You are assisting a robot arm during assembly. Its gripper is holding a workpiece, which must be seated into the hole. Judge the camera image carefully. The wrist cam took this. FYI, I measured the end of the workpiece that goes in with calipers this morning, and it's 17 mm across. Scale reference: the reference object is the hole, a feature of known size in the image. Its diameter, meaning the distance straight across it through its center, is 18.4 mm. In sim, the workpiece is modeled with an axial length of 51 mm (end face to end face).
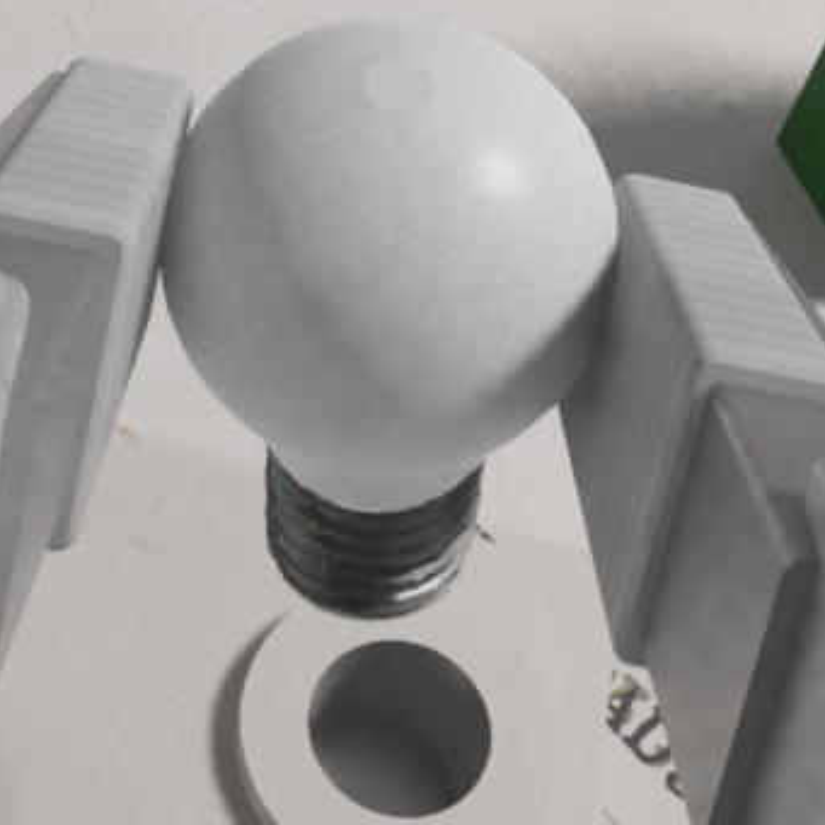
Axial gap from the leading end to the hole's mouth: 41 mm
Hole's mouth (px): (400, 726)

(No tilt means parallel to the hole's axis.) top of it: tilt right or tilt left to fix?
right

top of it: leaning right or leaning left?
left
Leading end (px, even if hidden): (369, 534)

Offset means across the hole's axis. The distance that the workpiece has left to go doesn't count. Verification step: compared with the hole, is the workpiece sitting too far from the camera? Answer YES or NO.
NO

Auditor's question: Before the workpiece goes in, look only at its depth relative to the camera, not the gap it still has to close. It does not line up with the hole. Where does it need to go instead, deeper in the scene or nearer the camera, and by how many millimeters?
Deeper in the scene, 7 mm
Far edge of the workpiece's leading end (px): (400, 459)
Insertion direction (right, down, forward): [-0.18, 0.66, 0.73]
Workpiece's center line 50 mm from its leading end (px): (398, 98)
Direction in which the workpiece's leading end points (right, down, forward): [-0.04, 0.69, 0.72]
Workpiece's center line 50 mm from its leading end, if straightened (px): (513, 123)
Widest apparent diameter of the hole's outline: 190 px
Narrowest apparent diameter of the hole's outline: 171 px
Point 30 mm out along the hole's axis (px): (465, 576)
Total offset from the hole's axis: 11 mm
